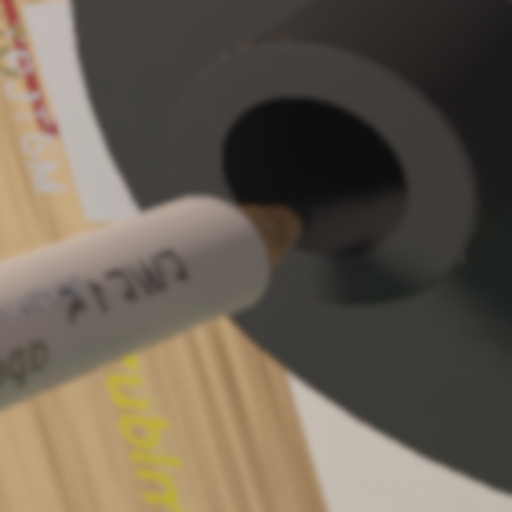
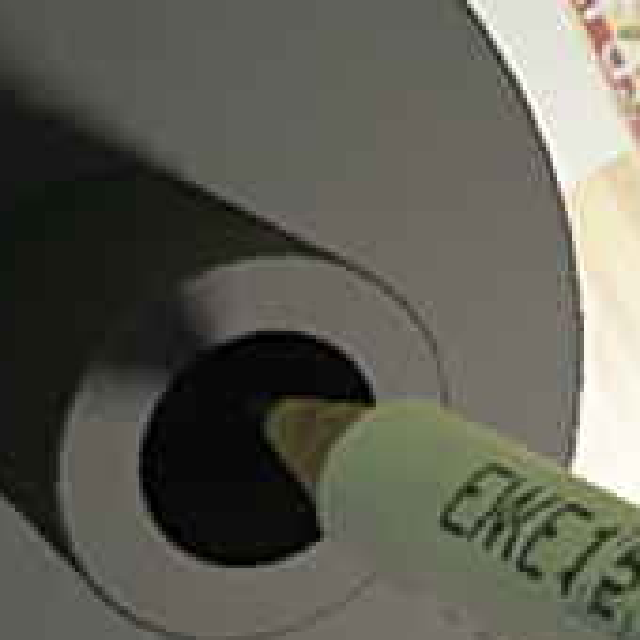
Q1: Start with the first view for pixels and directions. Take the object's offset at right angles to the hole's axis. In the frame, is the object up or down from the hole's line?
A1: It's down from the line in the frame.
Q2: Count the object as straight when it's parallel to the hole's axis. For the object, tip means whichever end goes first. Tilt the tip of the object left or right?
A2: Left
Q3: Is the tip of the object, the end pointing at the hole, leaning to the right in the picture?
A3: Yes
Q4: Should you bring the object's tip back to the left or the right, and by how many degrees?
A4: The left, 9.2°
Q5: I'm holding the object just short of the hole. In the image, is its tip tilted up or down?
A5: Down
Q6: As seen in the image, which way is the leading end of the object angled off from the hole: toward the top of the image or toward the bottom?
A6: bottom
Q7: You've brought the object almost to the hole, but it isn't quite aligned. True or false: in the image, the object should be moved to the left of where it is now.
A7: True
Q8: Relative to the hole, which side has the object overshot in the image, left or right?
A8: Right
